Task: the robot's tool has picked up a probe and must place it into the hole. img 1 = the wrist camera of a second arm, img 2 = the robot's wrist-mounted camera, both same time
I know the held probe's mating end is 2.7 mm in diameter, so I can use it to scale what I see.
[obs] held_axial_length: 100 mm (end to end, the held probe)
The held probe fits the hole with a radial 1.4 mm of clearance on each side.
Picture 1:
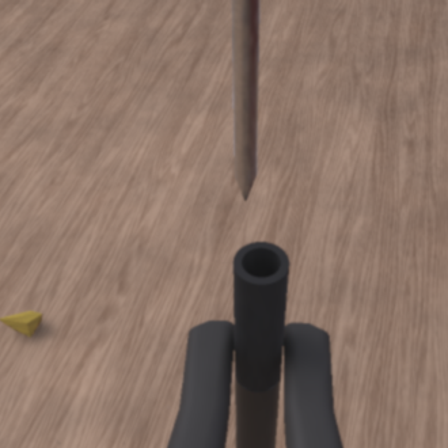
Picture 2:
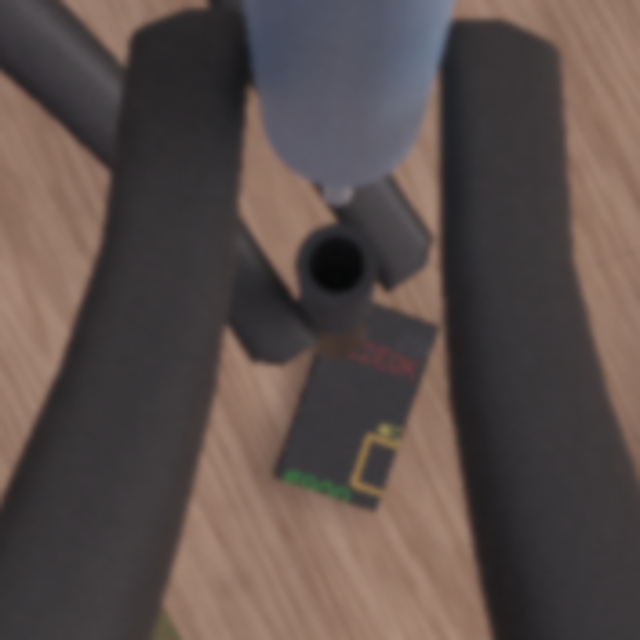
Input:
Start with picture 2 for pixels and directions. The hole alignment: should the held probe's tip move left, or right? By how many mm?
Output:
0 mm
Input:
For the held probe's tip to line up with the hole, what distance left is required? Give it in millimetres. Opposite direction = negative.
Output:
0
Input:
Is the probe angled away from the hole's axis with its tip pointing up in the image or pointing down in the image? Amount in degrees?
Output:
0 degrees
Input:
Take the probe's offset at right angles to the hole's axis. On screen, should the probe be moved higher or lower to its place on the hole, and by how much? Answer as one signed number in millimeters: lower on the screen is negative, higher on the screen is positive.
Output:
-4 mm
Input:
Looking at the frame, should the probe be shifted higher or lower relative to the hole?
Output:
Lower
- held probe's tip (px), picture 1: (245, 199)
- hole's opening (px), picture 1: (261, 262)
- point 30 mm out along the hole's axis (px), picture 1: (267, 74)
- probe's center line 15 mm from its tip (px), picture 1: (245, 93)
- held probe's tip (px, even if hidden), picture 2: (336, 197)
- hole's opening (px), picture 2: (336, 264)
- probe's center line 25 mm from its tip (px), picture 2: (339, 145)
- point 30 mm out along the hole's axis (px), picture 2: (338, 216)
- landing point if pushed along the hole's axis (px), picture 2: (335, 223)
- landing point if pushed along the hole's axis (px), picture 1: (245, 280)
